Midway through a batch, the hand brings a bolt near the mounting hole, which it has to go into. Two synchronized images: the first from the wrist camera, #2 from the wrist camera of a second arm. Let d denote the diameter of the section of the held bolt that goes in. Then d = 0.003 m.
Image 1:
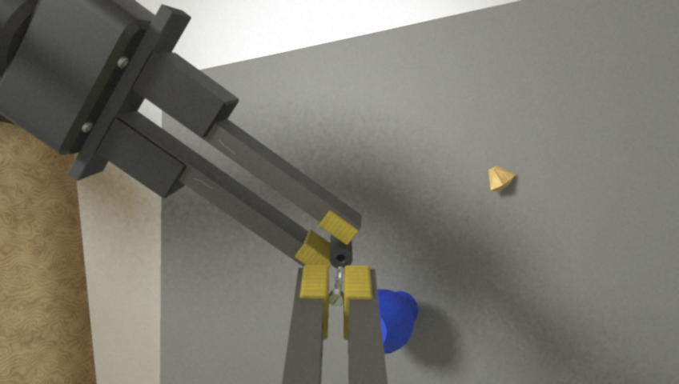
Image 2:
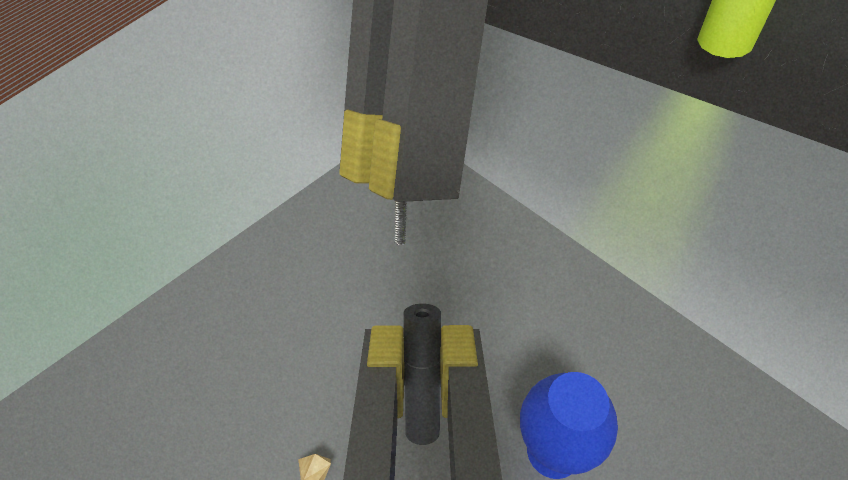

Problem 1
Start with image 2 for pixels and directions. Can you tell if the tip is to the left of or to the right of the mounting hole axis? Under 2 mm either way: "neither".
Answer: left
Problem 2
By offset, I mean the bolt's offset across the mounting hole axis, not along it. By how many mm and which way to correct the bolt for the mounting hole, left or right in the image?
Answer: 5.9 mm right
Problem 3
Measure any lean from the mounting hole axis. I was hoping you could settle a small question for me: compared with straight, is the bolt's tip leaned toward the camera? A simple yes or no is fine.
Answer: No
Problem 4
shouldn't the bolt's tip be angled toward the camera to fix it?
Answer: yes
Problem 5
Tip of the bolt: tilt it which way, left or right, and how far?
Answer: 2° to the right
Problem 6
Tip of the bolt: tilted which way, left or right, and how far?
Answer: 2° to the left
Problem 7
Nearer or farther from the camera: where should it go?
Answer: farther
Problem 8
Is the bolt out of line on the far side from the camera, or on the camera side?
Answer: On the camera side, 4.2 mm.
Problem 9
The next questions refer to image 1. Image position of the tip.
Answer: (341, 269)
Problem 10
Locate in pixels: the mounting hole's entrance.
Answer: (341, 258)
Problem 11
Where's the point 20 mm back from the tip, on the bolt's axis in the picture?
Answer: (336, 296)
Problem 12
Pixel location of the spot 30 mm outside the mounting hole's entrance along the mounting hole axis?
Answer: (341, 293)
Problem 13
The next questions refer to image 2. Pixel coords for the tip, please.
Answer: (399, 242)
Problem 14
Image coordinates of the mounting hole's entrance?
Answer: (422, 312)
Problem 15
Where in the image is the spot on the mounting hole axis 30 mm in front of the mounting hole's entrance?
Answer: (421, 215)
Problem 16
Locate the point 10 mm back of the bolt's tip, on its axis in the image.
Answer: (400, 208)
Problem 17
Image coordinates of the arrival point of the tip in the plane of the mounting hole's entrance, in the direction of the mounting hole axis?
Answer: (401, 320)
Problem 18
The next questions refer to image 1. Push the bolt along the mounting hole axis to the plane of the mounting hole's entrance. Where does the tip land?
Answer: (340, 244)
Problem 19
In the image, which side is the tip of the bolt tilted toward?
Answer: Right
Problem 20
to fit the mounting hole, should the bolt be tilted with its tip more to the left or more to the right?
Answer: left
